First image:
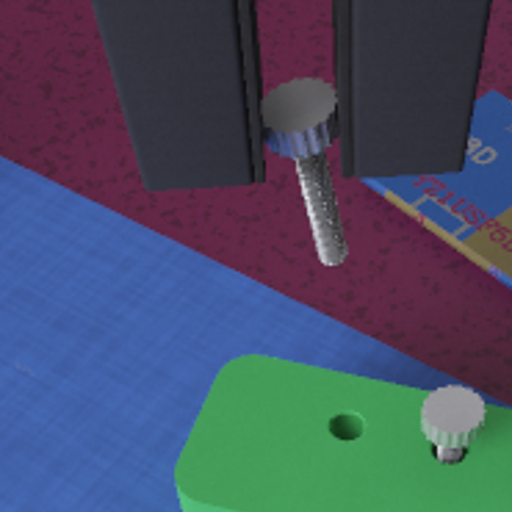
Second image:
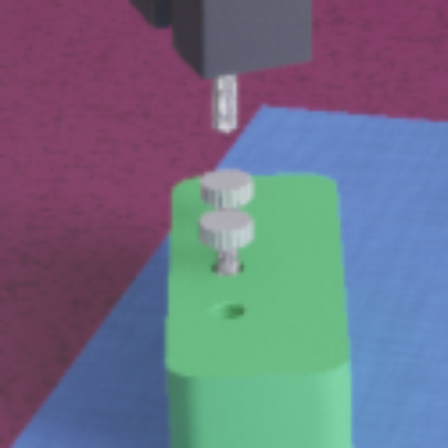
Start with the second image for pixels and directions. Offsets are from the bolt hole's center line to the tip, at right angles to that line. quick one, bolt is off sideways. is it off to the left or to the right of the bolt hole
to the right
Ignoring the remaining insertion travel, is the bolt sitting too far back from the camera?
No.
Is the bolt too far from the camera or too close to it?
Too close to the camera, by 1 mm.
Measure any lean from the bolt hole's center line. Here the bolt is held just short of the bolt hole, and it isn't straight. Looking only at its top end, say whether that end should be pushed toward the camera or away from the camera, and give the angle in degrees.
Away from the camera, 9°
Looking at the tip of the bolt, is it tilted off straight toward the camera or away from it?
Away
